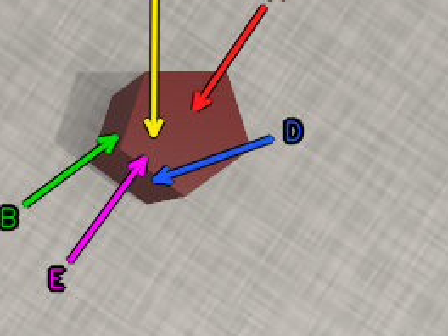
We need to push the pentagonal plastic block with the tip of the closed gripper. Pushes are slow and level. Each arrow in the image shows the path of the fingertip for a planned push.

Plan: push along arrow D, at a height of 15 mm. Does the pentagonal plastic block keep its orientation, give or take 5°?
No.

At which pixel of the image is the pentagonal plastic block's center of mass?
(165, 136)

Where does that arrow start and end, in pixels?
From (270, 139) to (155, 179)
